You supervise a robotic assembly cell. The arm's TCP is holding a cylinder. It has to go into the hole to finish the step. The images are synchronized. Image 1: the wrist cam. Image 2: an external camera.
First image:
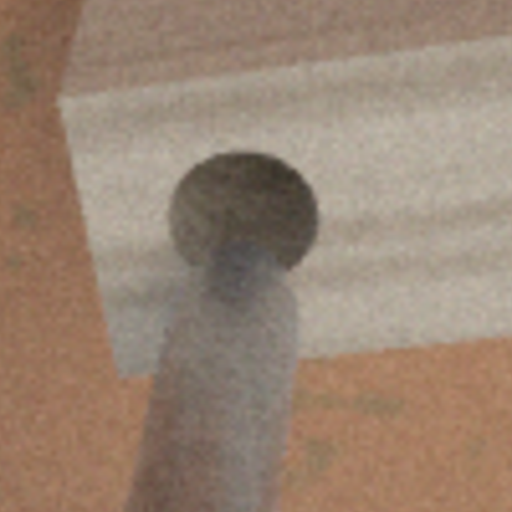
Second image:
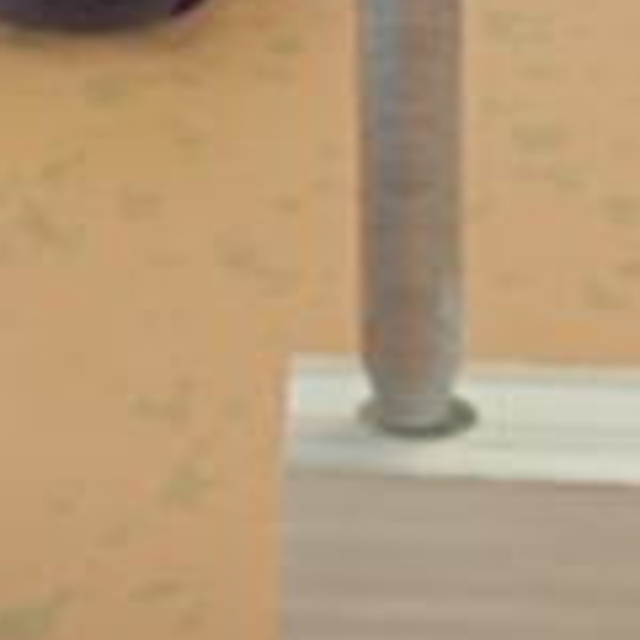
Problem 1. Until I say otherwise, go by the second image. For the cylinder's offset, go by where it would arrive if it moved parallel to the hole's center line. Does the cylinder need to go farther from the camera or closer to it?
Farther from the camera, by 3.8 mm.
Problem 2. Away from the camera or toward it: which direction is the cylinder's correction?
Away from the camera.
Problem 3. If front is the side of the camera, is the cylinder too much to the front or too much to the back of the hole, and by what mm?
Too much to the front, 3.8 mm.
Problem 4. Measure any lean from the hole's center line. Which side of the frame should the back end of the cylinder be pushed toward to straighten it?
Right
